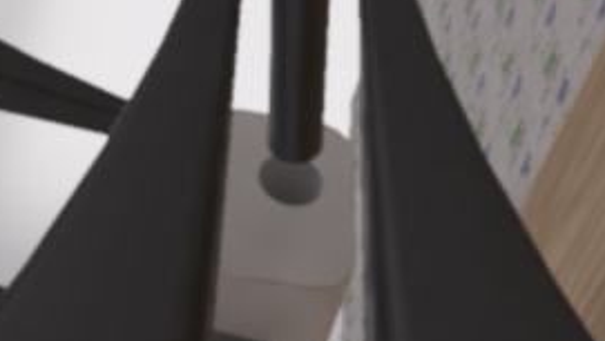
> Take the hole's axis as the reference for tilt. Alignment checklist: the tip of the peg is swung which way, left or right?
right
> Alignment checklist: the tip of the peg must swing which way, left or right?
left
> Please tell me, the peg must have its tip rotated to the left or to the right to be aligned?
To the left.
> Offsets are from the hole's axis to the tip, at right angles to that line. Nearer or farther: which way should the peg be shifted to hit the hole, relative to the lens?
Farther
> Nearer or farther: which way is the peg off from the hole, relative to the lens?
Nearer
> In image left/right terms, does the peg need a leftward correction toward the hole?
No
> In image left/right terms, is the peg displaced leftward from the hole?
Yes
